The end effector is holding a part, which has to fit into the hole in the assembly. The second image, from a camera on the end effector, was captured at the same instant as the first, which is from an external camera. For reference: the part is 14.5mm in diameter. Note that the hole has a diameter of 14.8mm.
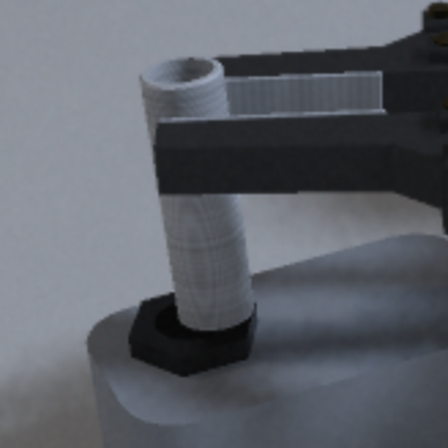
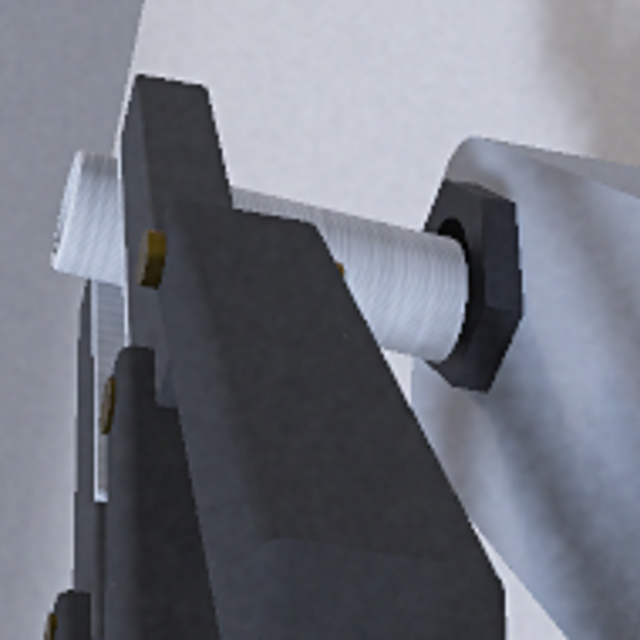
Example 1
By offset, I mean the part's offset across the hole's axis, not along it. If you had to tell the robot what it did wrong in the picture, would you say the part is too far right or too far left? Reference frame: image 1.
I'd say it's too far right.

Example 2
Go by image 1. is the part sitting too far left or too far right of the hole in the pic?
too far right

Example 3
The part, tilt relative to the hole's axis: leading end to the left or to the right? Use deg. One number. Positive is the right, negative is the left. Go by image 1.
2.1

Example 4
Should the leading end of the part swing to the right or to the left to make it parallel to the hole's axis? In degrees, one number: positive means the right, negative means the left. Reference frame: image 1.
-2.1
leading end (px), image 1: (216, 310)
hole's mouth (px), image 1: (192, 319)
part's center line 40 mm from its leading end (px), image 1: (187, 112)
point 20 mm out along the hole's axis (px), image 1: (182, 226)
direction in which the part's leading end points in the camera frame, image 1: [0.11, 0.81, 0.58]
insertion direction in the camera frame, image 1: [0.07, 0.79, 0.61]
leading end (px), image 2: (443, 299)
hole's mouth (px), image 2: (446, 277)
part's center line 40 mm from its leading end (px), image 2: (125, 222)
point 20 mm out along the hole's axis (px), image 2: (292, 248)
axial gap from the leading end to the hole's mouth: 1.7 mm
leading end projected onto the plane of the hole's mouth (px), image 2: (456, 301)
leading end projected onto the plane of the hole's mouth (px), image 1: (217, 318)

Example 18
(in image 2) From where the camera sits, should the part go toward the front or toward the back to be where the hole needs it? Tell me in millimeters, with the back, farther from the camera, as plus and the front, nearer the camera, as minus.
+3.8 mm

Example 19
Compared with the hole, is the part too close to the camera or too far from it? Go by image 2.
Too close

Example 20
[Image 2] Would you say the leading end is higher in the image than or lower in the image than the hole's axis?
lower

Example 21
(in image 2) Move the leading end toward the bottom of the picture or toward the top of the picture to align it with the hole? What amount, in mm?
up, 2.7 mm

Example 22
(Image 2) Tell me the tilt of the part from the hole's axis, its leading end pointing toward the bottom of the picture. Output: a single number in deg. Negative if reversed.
3.0

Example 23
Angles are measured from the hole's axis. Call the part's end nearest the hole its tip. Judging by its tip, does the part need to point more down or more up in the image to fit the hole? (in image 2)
up

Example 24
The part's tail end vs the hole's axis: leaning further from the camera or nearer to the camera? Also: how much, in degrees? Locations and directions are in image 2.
further, 0.8°
